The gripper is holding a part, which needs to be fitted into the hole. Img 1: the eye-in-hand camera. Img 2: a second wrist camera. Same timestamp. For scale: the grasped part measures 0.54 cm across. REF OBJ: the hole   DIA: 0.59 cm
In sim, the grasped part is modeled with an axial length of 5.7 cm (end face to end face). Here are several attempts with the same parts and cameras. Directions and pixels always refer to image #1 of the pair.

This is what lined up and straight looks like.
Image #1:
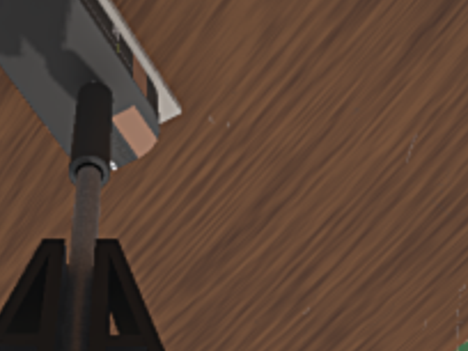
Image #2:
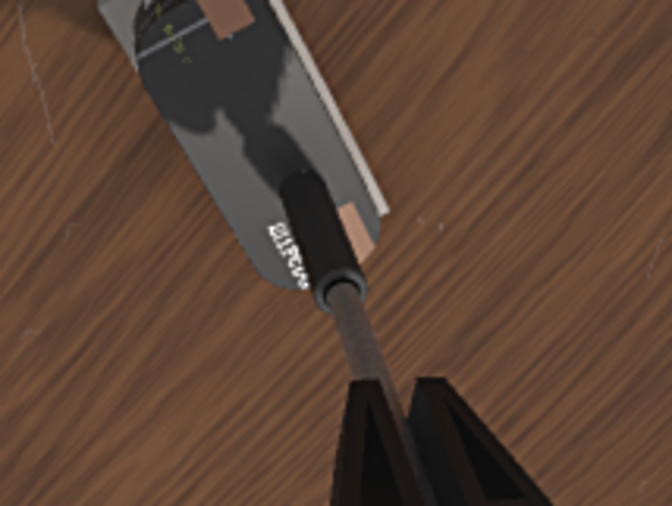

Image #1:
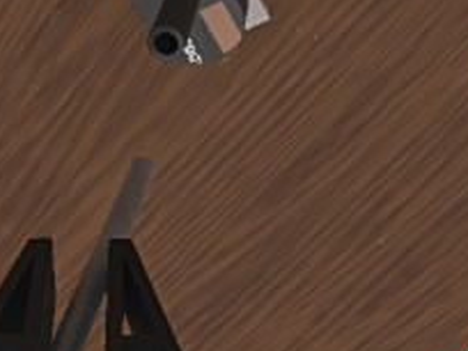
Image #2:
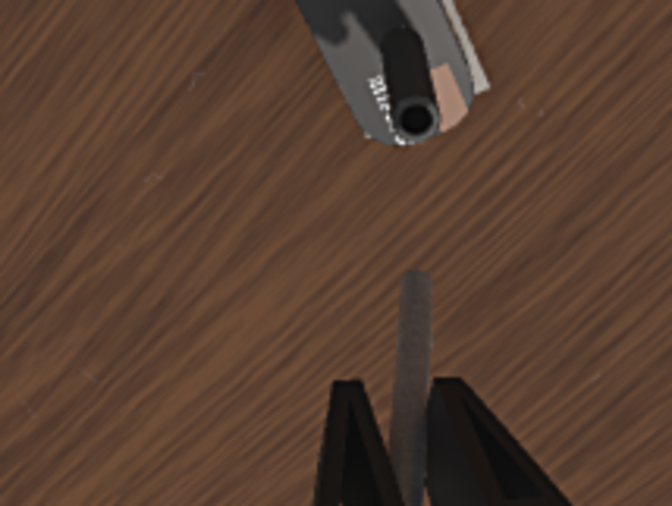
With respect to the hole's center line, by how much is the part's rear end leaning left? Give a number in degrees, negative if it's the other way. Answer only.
3

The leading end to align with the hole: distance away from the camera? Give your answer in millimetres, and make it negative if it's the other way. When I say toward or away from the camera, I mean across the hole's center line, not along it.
-14.4
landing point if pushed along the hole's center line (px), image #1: (165, 99)
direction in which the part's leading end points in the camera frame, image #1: [0.27, -0.57, 0.78]

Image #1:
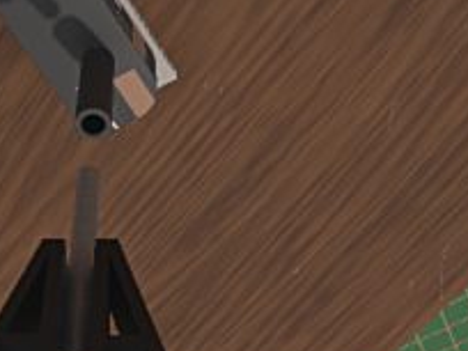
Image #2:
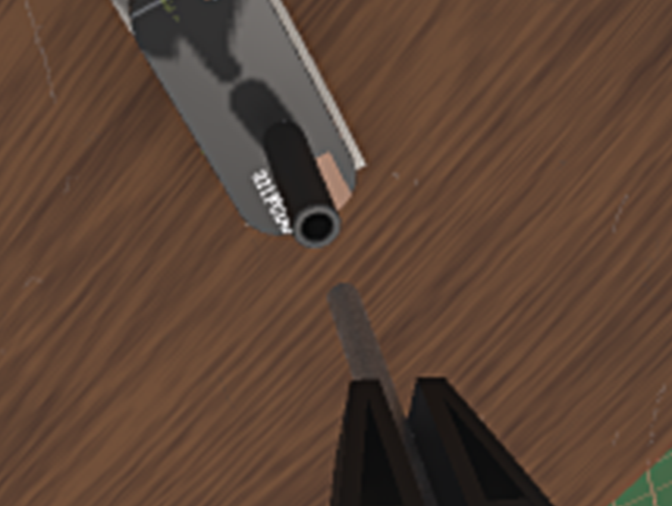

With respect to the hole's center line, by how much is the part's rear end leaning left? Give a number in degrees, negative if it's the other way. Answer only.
0

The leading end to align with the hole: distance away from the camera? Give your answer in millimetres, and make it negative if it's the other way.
0.1
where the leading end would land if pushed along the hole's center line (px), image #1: (92, 124)
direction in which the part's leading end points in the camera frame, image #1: [0.00, -0.50, 0.87]

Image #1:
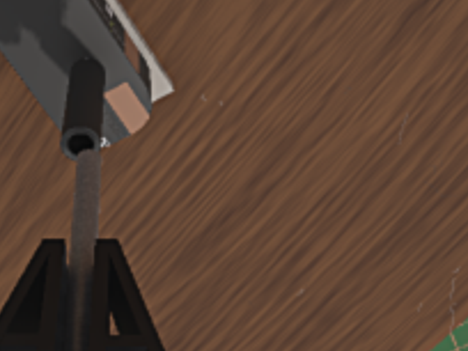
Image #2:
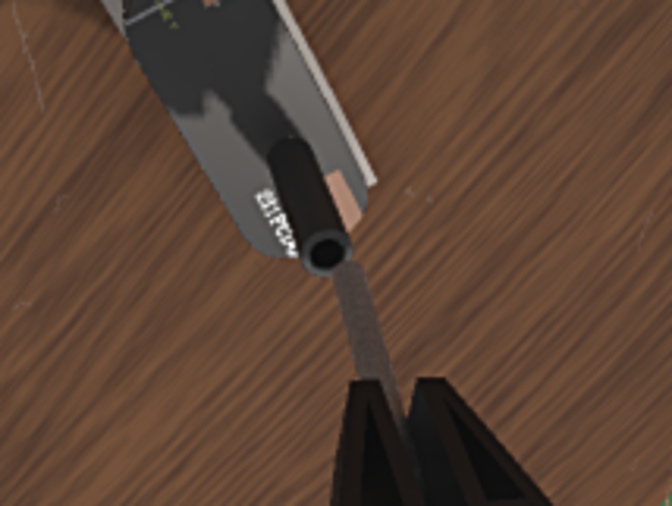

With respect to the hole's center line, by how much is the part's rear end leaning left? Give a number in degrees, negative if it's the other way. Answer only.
-1

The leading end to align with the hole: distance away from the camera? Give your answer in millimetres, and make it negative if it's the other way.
0.5
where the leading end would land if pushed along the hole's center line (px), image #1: (90, 144)
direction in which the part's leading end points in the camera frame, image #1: [0.00, -0.62, 0.79]
